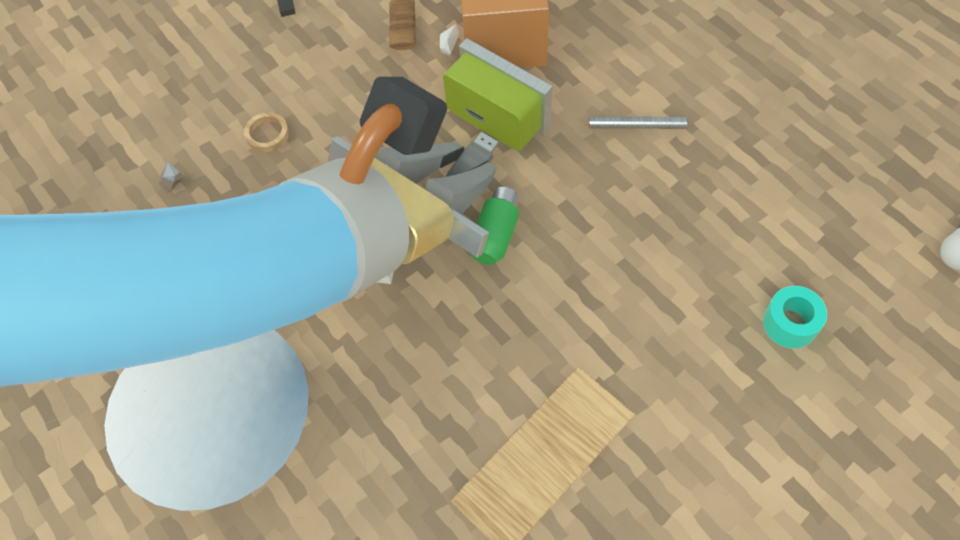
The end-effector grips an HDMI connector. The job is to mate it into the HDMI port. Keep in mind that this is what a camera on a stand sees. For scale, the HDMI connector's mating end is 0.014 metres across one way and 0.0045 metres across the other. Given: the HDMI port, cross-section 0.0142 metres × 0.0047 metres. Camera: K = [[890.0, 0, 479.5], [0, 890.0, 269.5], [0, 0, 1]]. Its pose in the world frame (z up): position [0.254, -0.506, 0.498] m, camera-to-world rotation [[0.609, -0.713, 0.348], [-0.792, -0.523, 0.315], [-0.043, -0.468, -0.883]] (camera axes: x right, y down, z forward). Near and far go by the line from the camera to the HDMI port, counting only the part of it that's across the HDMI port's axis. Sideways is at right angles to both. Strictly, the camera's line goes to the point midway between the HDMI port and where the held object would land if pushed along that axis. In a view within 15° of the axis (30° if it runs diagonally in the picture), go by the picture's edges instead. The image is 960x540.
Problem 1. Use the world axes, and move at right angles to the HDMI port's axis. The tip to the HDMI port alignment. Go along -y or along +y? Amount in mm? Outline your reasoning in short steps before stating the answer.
Move right ≈ -17.8 mm, along [0.00, -0.90, -0.44]
Move to the far side ≈ 6.7 mm, along [0.00, 0.44, -0.90]
y: -17.8 × -0.9 + 6.7 × 0.44 = 19.0 mm
So: 19.0 mm +y
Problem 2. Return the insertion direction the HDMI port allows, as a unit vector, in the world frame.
[1.00, 0.00, 0.00]
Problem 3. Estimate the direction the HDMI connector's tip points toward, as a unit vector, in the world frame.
[0.97, 0.00, 0.22]
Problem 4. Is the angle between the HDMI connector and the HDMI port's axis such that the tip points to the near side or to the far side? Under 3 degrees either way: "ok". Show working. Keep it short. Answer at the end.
If it were straight, the HDMI connector would be seen about 63° from end-on
It's seen about 75° from end-on
Its rear end leans 75 - 63 = 12° to the far side, so its tip points to the near side
So: Near side
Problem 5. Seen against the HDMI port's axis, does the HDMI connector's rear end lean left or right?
Right
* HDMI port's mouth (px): (475, 115)
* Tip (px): (490, 137)
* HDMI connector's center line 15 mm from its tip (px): (477, 155)
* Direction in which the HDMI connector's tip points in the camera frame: [0.58, -0.80, 0.14]
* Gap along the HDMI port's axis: 7.9 mm
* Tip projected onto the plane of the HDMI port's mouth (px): (497, 130)
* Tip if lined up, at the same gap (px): (467, 122)
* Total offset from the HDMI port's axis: 19.1 mm
